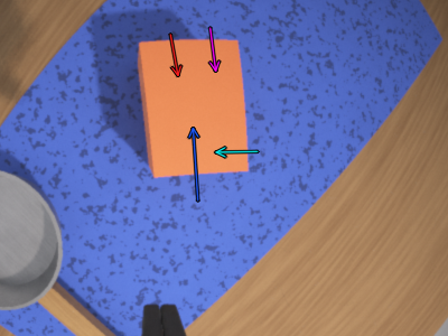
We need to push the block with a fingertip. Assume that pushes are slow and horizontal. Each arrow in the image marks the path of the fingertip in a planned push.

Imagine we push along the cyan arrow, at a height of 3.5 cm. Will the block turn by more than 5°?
Yes.

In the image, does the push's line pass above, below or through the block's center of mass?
Below it

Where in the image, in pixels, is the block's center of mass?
[188, 109]

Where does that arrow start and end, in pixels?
From [257, 151] to [216, 152]
